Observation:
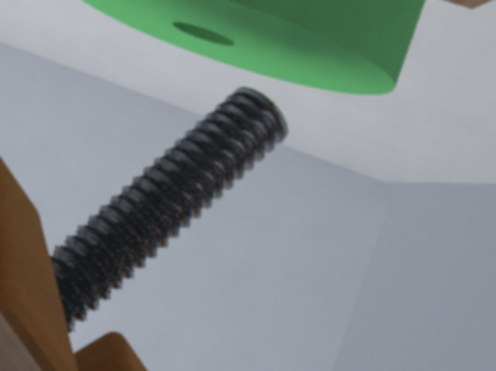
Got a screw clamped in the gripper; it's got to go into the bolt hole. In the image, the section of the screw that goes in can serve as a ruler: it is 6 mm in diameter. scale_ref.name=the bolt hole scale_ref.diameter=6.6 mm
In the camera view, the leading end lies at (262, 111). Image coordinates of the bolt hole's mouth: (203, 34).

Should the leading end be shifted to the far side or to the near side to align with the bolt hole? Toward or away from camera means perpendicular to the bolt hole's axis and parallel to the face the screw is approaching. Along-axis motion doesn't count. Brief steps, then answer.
Leading end at (262, 111), bolt hole at (203, 34)
Gap along the axis ≈ 6.7 mm
Pushed straight in, it lands at (288, 40)
Its miss has a component of 20.5 px to the near side
Scale that way ≈ 1.95 px/mm
Offset = 20.5 / 1.95 = 10.5 mm
Answer: far side

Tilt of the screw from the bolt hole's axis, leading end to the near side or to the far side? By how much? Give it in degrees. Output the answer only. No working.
far side, 23 deg

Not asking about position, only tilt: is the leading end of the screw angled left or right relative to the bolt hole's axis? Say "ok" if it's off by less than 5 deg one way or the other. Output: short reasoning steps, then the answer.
Leading end at (262, 111)
20 mm back along its center line: (94, 261)
If it were straight, that would be at (183, 330)
The difference has a component of 106.2 px left
At about 12.6 px/mm, that's 106.2 / 12.6 = 8.4 mm
Its tail end leans asin(8.4 / 20) = 25° that way, so its leading end points right
Answer: right

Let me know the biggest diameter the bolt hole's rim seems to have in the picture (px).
66 px

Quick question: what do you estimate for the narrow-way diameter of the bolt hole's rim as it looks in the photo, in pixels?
11 px

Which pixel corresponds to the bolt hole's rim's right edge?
(234, 44)

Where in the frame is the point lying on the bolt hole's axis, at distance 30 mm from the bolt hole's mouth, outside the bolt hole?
(100, 311)

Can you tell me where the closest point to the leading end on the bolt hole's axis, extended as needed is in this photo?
(180, 95)
